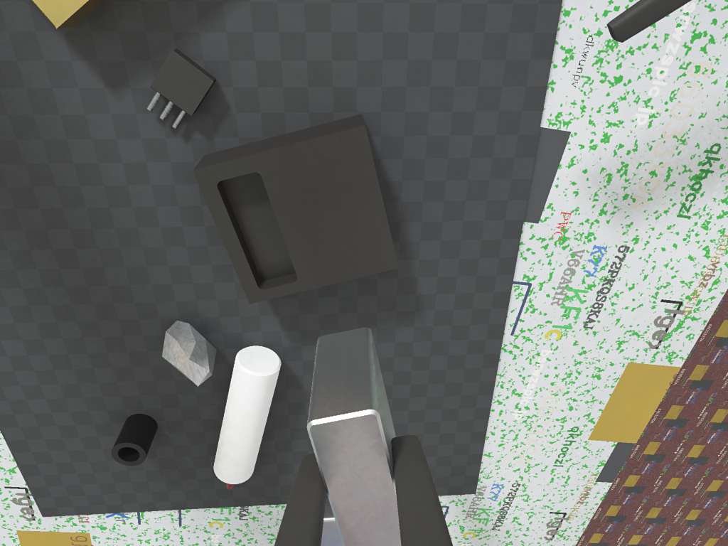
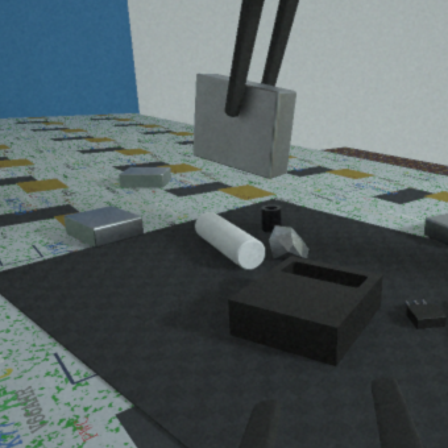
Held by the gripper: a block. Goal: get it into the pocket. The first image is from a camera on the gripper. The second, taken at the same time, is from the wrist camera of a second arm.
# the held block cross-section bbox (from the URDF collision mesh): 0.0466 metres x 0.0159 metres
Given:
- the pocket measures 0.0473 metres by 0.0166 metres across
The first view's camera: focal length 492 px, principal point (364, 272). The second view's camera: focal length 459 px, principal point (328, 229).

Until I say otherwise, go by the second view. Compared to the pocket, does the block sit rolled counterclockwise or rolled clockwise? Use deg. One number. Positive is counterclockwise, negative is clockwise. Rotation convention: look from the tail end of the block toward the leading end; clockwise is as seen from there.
-2
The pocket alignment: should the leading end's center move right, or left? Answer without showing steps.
right
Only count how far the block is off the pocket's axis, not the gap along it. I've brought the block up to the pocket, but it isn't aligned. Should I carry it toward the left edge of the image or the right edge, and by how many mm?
The right edge, 43.2 mm
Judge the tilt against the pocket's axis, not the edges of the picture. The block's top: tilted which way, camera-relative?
Toward the camera.
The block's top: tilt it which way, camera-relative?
Away from the camera.
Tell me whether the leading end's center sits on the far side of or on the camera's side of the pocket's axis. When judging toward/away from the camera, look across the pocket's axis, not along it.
camera's side
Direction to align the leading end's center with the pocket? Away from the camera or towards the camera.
away
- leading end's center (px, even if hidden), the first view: (360, 397)
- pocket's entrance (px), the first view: (259, 234)
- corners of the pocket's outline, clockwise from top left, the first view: (215, 182), (259, 170), (298, 281), (259, 290)
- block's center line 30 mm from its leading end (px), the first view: (362, 470)
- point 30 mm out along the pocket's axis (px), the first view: (248, 272)
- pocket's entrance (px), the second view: (323, 273)
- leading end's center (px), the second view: (239, 164)
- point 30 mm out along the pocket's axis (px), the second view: (324, 222)
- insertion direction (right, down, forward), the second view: [-0.02, 0.95, 0.32]
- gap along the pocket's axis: 62.4 mm
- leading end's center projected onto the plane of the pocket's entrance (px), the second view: (244, 280)
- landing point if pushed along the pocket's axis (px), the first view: (351, 290)
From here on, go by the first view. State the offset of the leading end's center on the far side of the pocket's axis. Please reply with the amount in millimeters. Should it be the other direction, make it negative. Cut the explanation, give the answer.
21.9
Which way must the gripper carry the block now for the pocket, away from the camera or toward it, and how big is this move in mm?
Toward the camera, 21.9 mm.
